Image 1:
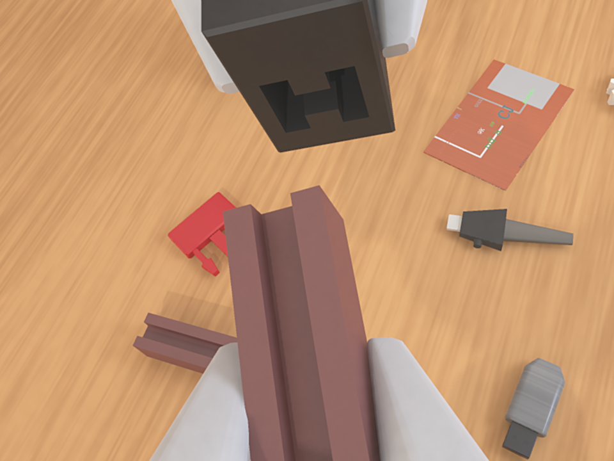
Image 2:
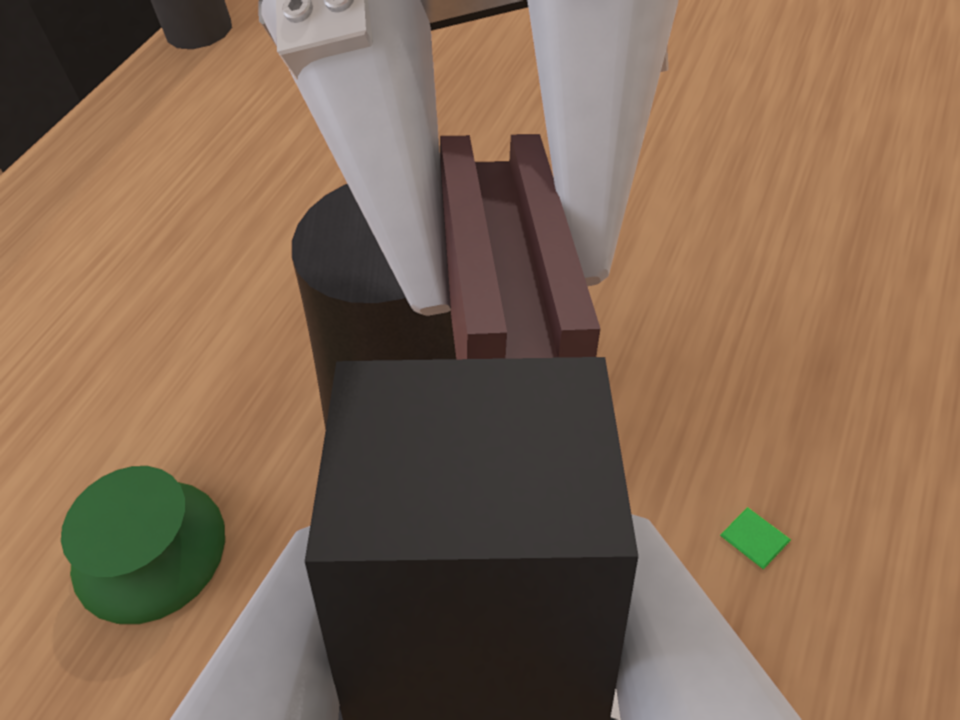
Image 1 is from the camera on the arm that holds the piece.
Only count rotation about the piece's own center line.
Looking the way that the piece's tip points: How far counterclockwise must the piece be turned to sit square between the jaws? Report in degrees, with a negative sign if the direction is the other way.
-16
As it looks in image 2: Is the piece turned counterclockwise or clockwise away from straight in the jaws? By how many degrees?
16° clockwise
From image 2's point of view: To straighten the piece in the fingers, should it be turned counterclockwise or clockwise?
counterclockwise
